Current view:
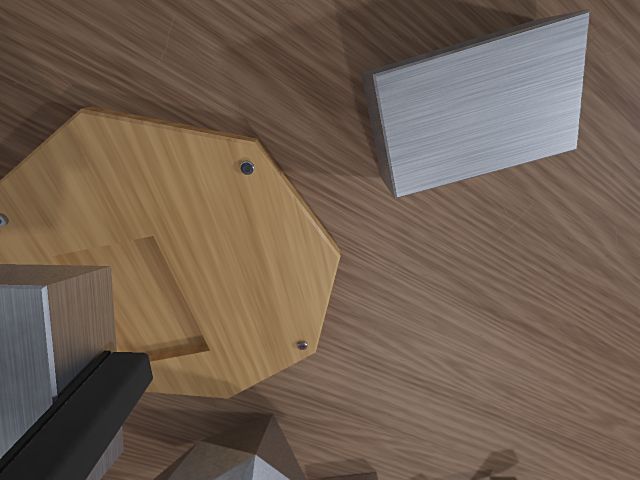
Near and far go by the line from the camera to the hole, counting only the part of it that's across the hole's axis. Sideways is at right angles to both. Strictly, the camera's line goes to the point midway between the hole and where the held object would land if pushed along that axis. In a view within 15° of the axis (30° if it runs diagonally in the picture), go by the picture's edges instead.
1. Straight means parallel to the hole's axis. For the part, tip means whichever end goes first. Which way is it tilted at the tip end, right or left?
right
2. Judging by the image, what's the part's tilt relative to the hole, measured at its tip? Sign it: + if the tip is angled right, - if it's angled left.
16°
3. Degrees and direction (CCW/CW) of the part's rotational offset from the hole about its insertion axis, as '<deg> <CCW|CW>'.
12 CW
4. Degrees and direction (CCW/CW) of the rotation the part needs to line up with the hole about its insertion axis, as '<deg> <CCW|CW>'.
12 CCW
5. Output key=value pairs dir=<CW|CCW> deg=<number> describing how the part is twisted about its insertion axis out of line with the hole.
dir=CW deg=12
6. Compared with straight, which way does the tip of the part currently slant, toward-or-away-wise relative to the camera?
Away from the camera
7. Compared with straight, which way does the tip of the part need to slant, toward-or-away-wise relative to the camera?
Toward the camera
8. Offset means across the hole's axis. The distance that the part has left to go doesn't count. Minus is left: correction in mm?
10 mm
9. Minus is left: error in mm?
-10 mm
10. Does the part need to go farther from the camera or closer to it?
Farther from the camera, by 7 mm.
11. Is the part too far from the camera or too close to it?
Too close to the camera, by 7 mm.
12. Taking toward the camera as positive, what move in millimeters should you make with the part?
-7 mm
